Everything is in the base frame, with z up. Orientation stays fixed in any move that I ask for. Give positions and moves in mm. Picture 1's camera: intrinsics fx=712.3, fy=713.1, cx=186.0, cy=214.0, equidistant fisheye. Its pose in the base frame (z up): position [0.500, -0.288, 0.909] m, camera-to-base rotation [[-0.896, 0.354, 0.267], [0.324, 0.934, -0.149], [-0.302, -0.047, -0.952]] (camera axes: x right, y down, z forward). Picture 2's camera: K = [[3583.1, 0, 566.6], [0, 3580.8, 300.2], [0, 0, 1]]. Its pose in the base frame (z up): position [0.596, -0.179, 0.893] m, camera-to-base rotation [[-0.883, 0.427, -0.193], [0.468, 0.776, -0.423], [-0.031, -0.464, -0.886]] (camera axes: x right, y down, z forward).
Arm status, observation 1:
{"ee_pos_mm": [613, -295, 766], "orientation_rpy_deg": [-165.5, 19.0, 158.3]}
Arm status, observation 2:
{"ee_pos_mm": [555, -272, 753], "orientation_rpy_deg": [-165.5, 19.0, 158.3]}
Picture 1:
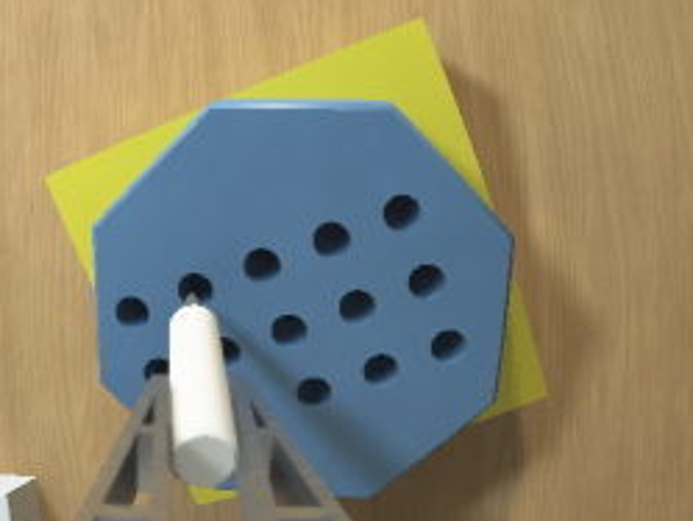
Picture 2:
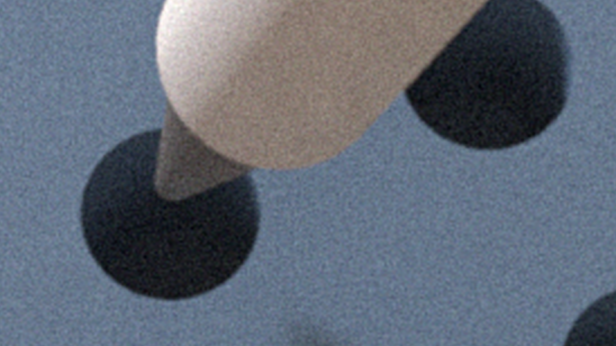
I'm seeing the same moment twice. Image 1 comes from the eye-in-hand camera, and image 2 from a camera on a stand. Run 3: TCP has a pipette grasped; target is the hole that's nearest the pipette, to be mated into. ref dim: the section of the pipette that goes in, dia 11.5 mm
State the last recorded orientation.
[-165.5, 19.0, 158.3]

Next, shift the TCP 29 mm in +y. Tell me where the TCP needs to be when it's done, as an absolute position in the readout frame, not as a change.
[555, -243, 753]
